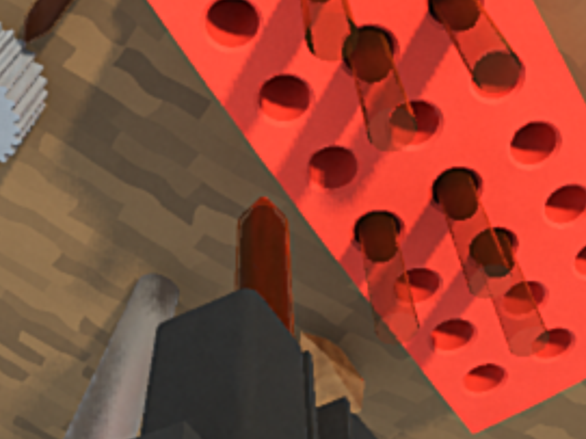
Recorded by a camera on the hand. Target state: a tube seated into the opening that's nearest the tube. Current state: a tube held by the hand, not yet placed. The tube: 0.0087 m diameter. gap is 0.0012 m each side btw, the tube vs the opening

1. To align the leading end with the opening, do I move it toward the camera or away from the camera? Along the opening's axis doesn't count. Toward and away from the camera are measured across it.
toward
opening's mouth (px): [284, 100]
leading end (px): [262, 201]
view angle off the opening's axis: 26.4 degrees
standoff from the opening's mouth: 35 mm
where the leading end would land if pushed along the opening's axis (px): [262, 111]
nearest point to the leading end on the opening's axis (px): [289, 188]
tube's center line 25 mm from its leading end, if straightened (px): [263, 290]
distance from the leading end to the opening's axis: 5 mm
